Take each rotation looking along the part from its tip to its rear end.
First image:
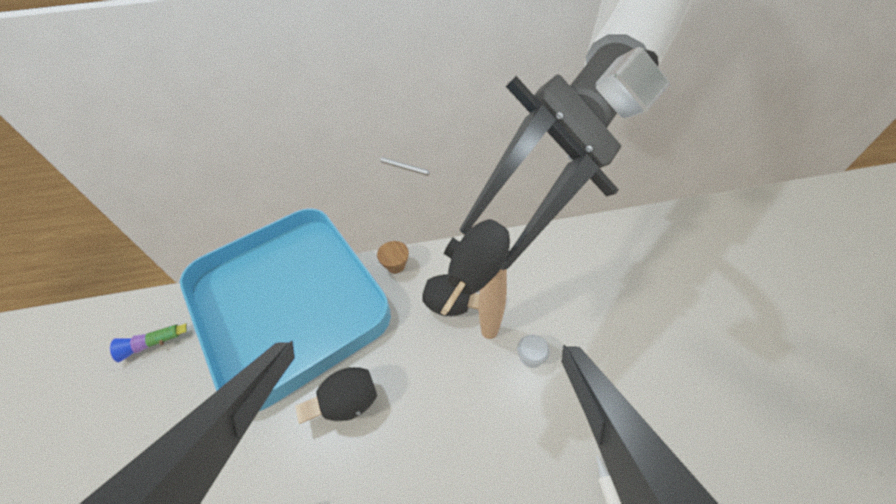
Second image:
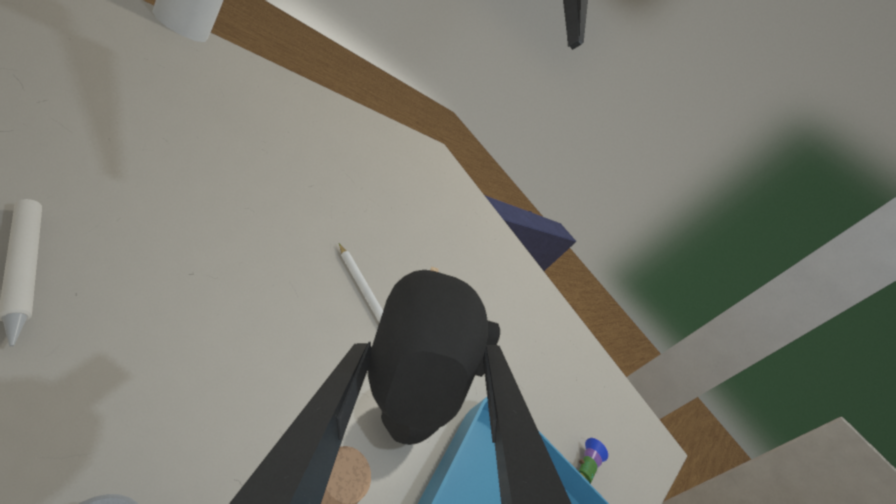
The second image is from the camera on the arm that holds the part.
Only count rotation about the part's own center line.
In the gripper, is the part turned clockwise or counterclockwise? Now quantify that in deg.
18 degrees counterclockwise
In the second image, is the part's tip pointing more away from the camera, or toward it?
Away
